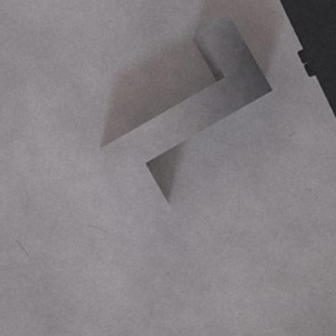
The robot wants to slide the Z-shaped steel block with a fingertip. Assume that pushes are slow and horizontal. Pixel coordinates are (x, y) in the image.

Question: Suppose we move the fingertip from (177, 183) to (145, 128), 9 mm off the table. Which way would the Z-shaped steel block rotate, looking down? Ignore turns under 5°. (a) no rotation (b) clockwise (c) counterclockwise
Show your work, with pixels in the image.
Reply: In the image, it goes mostly up.
The center of mass is at (182, 120).
The push's line passes left of the center of mass.
Pushing up, left of the center of mass, turns it clockwise.
Answer: b
